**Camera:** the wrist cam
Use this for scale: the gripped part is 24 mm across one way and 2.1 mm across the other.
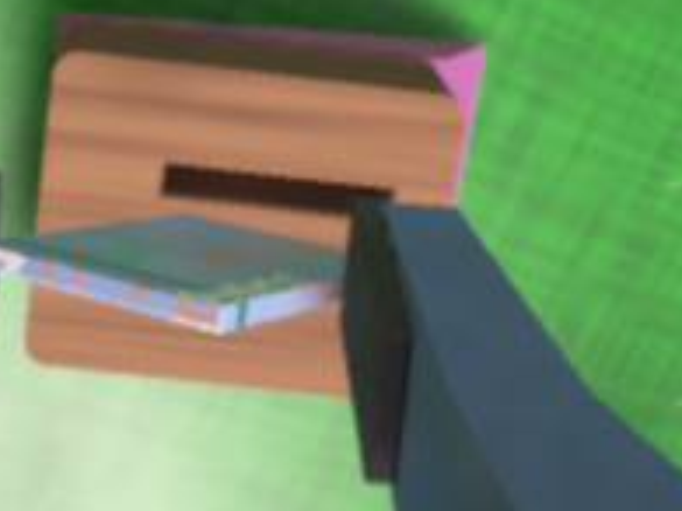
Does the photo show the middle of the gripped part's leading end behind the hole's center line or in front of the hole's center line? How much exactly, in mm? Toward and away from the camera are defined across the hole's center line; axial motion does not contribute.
In front, 2.1 mm

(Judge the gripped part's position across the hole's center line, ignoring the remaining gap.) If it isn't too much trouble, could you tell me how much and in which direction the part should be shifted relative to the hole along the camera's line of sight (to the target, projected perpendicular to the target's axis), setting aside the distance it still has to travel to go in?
2.1 mm away from the camera

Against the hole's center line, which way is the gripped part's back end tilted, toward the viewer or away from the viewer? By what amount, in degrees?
Toward, 24°

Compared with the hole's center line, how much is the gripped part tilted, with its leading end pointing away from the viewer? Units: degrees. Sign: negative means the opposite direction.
24

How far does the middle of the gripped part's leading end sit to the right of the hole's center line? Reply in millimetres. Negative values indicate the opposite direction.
-0.2

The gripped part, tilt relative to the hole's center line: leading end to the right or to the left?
Right
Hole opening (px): (277, 191)
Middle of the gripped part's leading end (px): (289, 247)
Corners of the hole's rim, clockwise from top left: (164, 162), (394, 189), (389, 220), (160, 194)
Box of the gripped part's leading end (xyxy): [184, 212, 403, 285]
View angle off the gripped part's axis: 30°
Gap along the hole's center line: 21.7 mm
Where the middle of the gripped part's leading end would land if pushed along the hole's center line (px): (271, 174)
